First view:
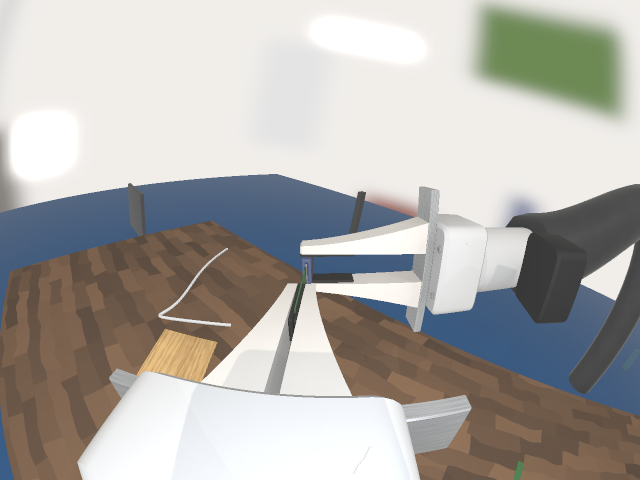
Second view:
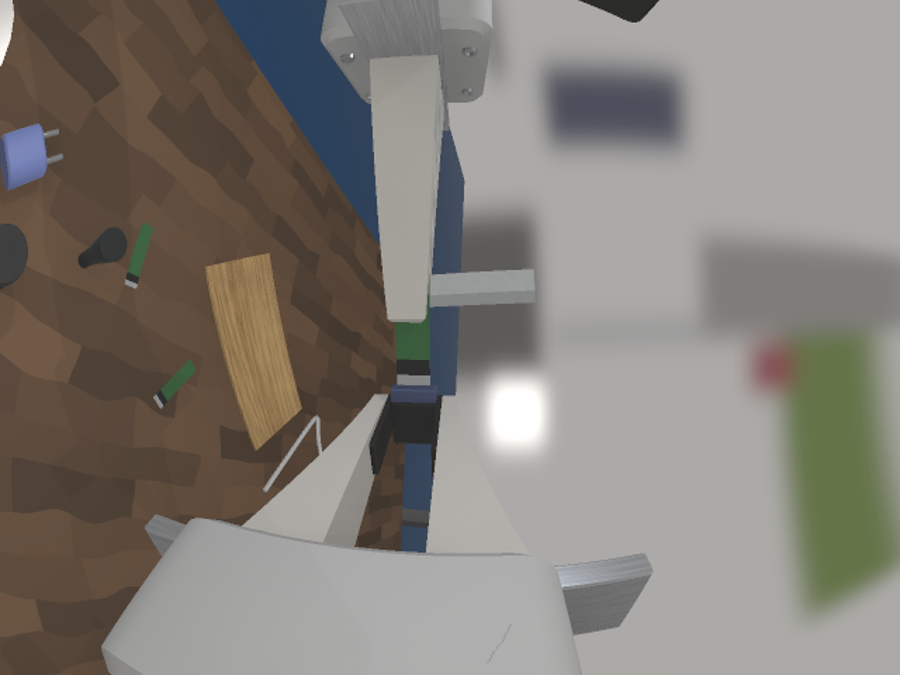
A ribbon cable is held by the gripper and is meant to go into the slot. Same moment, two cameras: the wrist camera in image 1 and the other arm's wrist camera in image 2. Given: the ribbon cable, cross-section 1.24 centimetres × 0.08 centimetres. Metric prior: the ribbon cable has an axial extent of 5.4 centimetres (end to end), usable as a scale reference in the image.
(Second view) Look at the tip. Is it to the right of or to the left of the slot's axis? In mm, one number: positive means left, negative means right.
0
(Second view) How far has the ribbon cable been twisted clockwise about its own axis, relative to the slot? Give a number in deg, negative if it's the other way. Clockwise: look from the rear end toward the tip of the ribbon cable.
0
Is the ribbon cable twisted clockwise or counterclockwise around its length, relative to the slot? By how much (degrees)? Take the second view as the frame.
0 degrees
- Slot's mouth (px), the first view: x=306, y=272
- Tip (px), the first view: x=306, y=272
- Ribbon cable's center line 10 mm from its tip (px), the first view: x=305, y=279
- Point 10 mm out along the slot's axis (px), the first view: x=305, y=278
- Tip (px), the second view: x=413, y=384
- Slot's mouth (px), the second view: x=413, y=387
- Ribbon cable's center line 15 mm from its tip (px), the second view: x=412, y=346
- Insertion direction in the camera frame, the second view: [-0.01, 0.97, 0.23]
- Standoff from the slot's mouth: 1 mm
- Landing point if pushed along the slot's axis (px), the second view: x=413, y=387
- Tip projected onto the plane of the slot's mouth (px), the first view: x=306, y=272
